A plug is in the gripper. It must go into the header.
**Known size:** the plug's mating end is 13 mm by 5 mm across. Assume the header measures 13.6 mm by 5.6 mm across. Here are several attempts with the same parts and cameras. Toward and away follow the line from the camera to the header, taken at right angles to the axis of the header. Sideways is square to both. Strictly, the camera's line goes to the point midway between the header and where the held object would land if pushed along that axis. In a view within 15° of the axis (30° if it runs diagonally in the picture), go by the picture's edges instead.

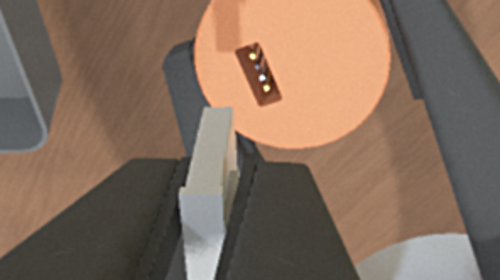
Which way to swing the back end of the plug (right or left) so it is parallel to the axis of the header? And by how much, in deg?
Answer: left, 3.9°
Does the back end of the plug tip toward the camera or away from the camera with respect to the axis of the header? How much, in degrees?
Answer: toward, 3.6°
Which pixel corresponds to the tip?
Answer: (221, 141)
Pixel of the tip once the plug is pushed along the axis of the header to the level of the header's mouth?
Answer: (243, 71)
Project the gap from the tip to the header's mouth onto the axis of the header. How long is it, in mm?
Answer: 30 mm

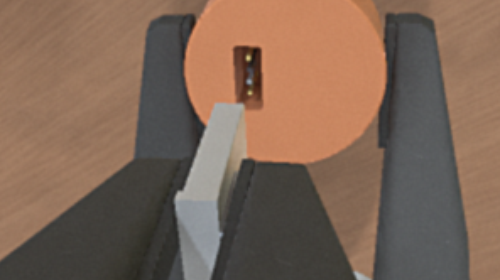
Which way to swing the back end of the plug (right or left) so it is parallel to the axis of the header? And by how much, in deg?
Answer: left, 0.1°
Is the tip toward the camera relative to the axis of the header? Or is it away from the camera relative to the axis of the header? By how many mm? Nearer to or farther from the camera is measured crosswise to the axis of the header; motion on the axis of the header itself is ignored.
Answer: 0 mm
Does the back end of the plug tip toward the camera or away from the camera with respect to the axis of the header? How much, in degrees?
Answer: away, 0.5°
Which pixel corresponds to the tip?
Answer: (231, 137)
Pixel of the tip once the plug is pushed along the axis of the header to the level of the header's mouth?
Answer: (248, 79)
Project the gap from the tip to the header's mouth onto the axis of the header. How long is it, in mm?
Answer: 24 mm

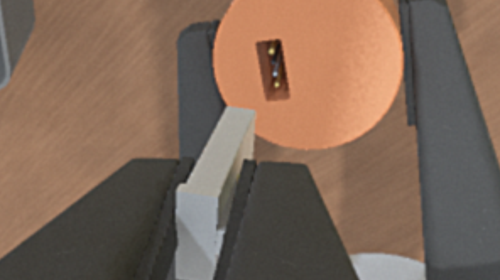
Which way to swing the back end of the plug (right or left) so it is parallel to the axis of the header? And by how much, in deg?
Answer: right, 2.6°
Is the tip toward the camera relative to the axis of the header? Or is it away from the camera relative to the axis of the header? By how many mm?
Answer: 0 mm
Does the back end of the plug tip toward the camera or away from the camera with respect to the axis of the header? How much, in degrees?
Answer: toward, 0.9°
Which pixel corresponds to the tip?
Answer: (239, 142)
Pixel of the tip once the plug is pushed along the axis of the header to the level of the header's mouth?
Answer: (265, 66)
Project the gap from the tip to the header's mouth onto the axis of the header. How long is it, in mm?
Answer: 34 mm

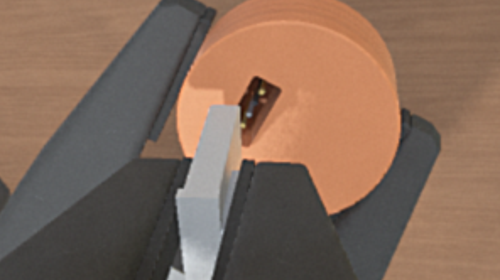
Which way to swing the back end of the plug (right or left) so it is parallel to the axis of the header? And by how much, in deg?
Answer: left, 1.7°
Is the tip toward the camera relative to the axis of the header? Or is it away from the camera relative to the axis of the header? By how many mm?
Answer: away, 3 mm
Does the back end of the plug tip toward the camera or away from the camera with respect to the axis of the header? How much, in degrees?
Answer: toward, 1.4°
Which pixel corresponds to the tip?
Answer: (226, 139)
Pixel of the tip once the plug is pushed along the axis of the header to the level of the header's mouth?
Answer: (231, 122)
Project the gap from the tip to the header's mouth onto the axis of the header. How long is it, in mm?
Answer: 6 mm

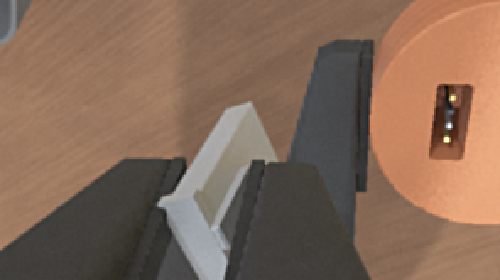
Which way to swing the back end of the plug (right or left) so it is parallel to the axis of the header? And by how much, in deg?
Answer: right, 5.5°
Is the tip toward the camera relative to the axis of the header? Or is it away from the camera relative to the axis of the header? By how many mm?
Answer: away, 5 mm
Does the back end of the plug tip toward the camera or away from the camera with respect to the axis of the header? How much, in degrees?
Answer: away, 0.6°
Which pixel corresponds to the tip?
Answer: (254, 138)
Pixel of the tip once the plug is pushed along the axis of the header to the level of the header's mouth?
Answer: (254, 136)
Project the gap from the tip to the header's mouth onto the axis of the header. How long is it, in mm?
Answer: 1 mm

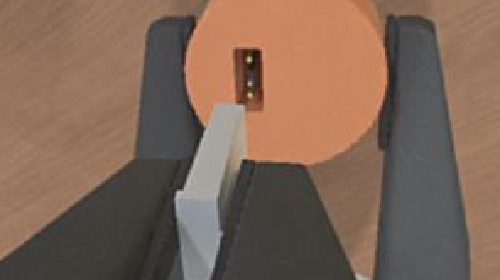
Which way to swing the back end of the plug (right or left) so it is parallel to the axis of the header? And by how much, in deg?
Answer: 0.0°
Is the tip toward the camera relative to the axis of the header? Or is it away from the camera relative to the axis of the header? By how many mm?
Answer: 0 mm
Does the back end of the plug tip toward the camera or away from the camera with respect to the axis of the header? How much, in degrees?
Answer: 0.0°
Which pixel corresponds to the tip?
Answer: (231, 138)
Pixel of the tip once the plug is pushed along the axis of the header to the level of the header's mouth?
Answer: (248, 81)
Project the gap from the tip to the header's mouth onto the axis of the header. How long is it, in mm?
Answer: 23 mm

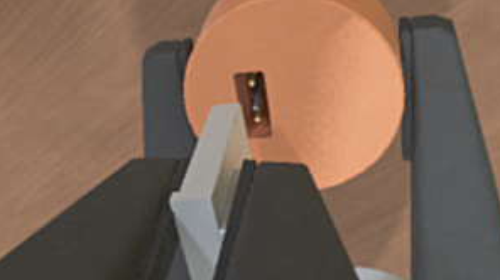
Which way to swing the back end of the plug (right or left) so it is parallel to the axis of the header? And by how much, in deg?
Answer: right, 0.7°
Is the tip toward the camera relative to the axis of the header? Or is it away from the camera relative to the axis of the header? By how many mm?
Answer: away, 1 mm
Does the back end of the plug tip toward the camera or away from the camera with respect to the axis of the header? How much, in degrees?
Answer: toward, 2.5°
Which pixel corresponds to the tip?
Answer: (232, 138)
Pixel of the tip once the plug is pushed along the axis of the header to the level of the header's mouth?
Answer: (241, 106)
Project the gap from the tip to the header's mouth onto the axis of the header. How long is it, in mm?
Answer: 11 mm

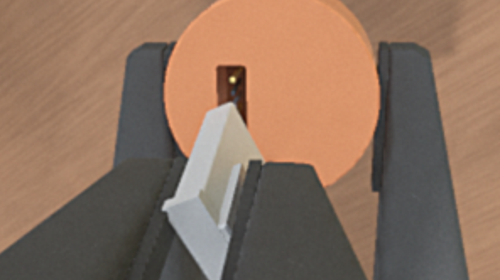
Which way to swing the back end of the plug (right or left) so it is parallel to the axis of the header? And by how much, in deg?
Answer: left, 4.8°
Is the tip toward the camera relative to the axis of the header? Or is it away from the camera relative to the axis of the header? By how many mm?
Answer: away, 1 mm
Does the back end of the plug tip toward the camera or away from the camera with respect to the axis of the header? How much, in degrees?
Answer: away, 9.2°
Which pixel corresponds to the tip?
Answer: (237, 138)
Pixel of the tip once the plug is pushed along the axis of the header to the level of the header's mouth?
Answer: (246, 117)
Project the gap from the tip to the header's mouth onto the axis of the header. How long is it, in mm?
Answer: 12 mm
